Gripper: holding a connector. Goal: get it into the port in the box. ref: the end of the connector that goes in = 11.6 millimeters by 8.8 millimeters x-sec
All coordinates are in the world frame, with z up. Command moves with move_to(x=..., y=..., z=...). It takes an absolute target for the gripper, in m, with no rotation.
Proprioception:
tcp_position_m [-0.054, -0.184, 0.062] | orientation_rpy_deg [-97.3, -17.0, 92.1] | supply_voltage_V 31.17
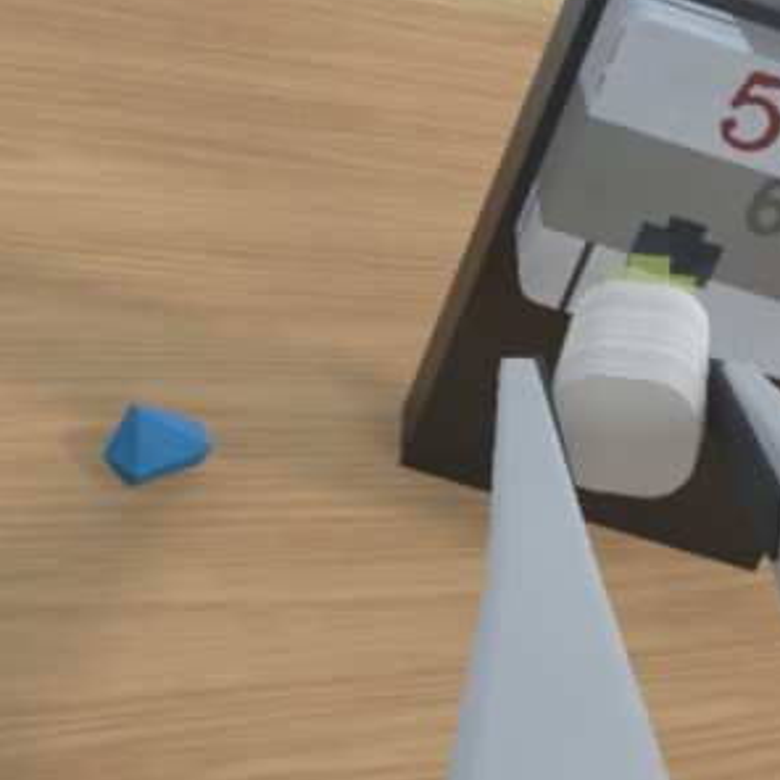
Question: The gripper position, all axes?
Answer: [-0.054, -0.184, 0.062]

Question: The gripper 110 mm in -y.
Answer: move_to(x=-0.054, y=-0.294, z=0.062)
